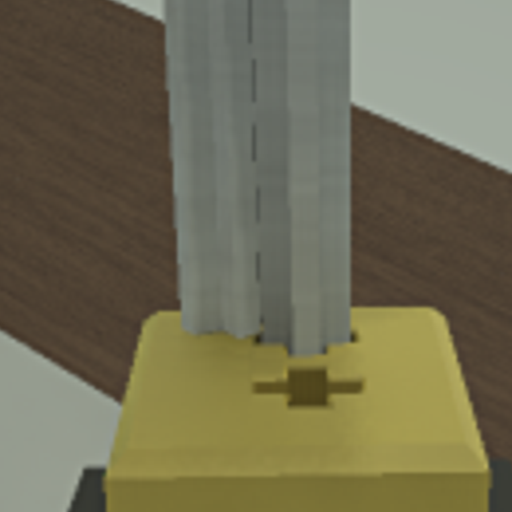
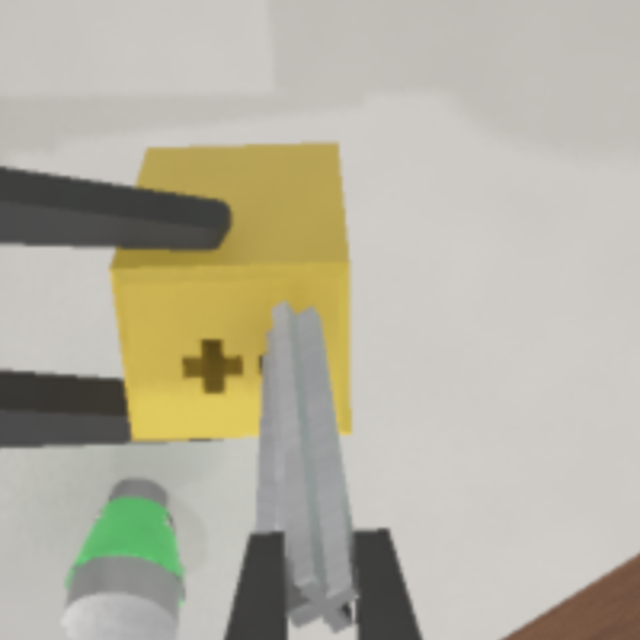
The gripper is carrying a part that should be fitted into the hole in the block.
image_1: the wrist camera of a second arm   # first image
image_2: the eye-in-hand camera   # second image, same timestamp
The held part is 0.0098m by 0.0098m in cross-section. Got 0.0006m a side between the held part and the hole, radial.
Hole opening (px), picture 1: (308, 384)
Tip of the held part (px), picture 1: (227, 327)
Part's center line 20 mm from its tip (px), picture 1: (219, 142)
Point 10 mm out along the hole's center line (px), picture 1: (306, 289)
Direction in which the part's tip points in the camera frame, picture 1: [0.02, 0.91, 0.42]
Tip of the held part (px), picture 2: (293, 324)
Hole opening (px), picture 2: (213, 367)
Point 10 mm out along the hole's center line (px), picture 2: (209, 394)
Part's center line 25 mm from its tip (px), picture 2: (300, 391)
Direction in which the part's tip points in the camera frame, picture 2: [-0.07, -0.60, 0.80]
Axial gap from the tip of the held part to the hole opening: 0.8 mm
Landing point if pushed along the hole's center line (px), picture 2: (293, 322)
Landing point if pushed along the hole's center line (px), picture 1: (228, 334)

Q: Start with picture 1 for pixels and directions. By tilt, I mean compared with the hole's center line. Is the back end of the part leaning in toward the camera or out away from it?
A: away

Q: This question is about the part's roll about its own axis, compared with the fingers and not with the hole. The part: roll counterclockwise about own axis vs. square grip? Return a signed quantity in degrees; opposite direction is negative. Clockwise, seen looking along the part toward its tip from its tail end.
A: 29

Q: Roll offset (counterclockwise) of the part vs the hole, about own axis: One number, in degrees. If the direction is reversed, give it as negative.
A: 29

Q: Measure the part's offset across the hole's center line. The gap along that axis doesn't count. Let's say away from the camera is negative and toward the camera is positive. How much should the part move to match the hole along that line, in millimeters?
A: +15.3 mm

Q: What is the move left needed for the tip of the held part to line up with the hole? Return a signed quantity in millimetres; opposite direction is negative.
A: -8.3

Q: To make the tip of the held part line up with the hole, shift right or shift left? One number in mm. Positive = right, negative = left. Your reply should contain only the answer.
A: 8.3

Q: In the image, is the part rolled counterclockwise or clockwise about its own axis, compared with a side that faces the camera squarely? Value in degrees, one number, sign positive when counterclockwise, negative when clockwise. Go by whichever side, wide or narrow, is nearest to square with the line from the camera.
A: 27

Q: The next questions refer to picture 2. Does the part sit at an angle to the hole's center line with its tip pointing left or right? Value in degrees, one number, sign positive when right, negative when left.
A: -3

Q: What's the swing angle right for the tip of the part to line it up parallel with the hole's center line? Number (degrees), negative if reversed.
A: 3

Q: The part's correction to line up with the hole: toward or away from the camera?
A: Away

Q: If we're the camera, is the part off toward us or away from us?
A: toward us
